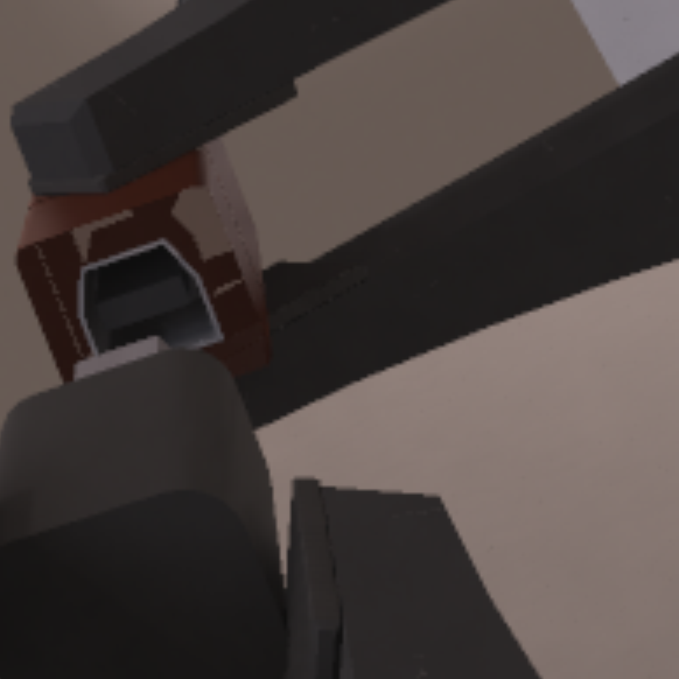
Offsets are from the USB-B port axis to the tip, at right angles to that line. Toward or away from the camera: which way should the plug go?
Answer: Toward the camera

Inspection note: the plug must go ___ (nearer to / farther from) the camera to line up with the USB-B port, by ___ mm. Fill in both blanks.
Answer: Nearer to, 2 mm
